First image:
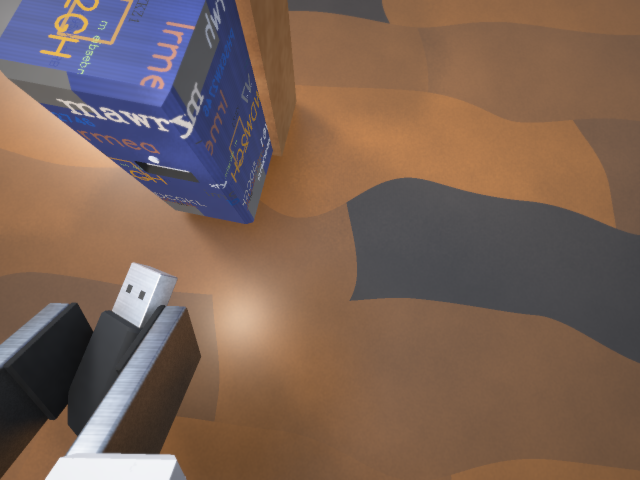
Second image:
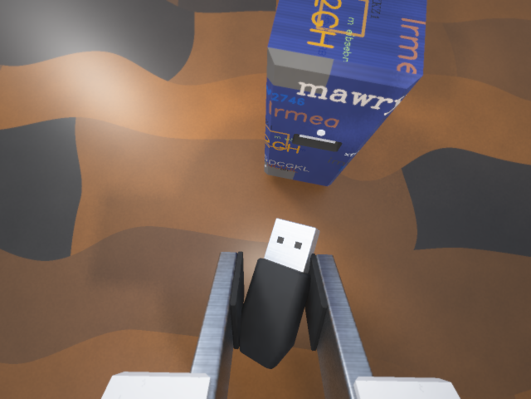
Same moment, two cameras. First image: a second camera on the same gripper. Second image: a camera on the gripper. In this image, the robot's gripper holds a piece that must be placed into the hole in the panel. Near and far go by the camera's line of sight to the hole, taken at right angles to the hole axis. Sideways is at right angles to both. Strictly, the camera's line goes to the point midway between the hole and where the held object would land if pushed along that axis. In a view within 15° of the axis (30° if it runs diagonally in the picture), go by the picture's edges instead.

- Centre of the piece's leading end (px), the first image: (154, 269)
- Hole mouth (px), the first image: (167, 172)
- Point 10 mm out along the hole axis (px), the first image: (152, 213)
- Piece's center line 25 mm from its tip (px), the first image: (110, 378)
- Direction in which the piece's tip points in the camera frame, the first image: [0.30, -0.94, 0.14]
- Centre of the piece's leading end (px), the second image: (297, 224)
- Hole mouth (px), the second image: (316, 143)
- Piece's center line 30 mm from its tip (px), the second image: (265, 333)
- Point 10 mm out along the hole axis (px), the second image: (310, 177)
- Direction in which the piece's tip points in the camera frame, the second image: [0.30, -0.94, 0.14]
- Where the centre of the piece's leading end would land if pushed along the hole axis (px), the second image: (309, 156)
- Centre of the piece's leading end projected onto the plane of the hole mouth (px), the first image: (182, 188)
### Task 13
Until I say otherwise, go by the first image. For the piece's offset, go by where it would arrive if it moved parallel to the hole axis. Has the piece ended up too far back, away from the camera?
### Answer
Yes
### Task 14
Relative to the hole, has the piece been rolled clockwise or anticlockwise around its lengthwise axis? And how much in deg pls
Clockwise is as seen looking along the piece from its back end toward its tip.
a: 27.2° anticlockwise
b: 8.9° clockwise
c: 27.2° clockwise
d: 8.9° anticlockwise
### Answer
a
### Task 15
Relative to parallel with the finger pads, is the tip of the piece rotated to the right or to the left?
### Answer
Right
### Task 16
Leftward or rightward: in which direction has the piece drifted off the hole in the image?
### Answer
Rightward
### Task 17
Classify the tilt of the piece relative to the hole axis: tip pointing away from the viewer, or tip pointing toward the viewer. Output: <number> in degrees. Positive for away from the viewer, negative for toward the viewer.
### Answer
-7.6
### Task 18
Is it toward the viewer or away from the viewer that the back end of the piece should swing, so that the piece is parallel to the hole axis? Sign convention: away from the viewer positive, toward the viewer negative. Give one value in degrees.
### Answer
-7.6
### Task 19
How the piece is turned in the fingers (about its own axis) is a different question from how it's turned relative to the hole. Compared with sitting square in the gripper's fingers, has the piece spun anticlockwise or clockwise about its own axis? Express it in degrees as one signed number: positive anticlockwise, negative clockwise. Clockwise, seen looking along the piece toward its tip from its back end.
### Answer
28.2
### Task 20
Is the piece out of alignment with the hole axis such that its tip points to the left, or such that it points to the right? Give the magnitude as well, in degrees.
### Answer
Right, 2.6°
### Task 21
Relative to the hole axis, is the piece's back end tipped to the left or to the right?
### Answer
Left
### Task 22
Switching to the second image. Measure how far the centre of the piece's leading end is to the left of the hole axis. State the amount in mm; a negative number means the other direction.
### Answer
1.2
